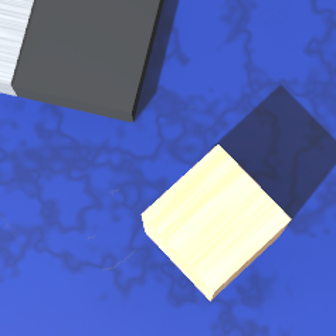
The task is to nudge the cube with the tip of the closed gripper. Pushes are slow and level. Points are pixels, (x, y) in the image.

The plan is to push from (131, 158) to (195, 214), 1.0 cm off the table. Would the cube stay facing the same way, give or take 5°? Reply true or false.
true
